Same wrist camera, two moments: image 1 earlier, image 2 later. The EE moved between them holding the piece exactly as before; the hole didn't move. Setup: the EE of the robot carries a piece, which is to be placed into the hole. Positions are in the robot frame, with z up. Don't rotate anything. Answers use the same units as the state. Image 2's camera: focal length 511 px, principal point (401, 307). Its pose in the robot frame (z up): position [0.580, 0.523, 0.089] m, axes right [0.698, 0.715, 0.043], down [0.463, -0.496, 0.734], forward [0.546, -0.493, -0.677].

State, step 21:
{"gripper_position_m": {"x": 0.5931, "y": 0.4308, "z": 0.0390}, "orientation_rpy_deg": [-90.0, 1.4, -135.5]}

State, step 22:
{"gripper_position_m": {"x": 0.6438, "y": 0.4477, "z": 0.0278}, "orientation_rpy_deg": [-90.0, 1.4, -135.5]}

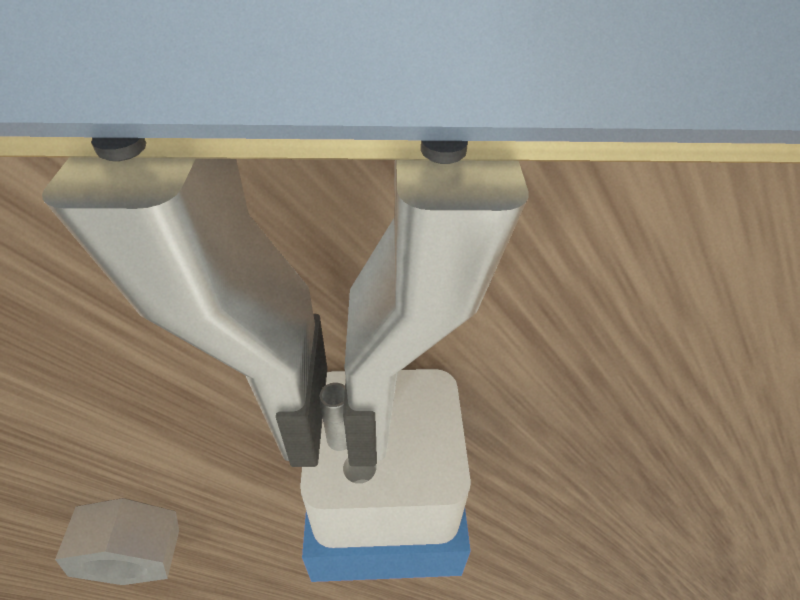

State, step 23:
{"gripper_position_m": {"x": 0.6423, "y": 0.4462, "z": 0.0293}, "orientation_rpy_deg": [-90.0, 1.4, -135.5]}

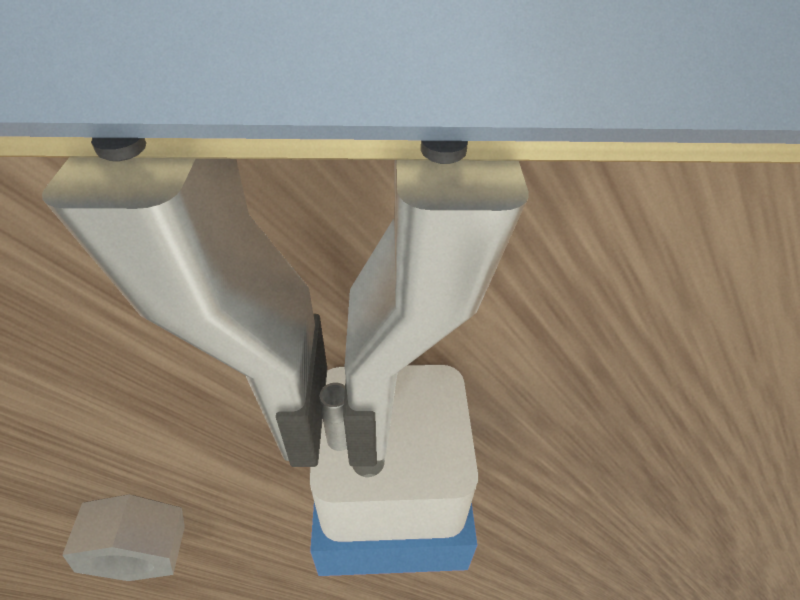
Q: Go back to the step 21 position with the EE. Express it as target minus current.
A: {"x": -0.0492, "y": -0.0154, "z": 0.0097}
